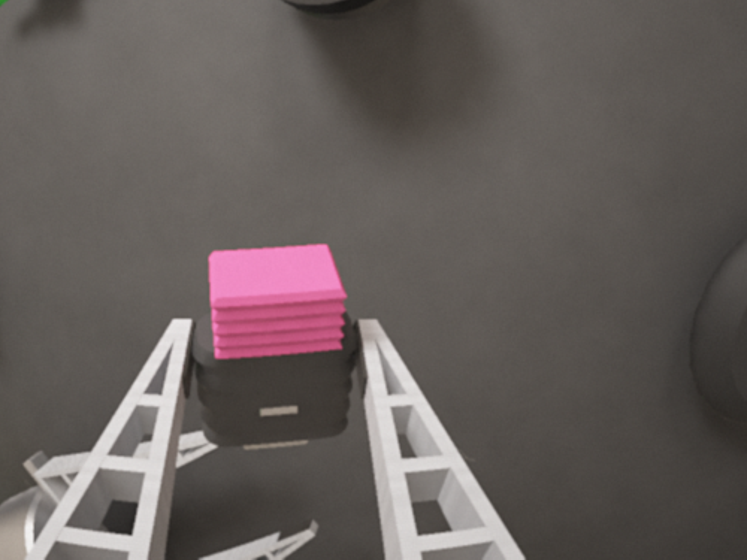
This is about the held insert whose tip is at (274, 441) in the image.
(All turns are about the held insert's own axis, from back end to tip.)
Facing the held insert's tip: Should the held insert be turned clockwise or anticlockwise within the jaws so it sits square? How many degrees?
Anticlockwise, 7°

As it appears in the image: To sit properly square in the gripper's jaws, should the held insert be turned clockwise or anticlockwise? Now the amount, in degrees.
Clockwise, 7°

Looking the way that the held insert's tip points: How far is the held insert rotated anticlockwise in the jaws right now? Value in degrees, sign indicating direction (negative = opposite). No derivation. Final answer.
7

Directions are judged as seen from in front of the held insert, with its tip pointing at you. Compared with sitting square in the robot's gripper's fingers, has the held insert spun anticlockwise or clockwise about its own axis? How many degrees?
Clockwise, 7°
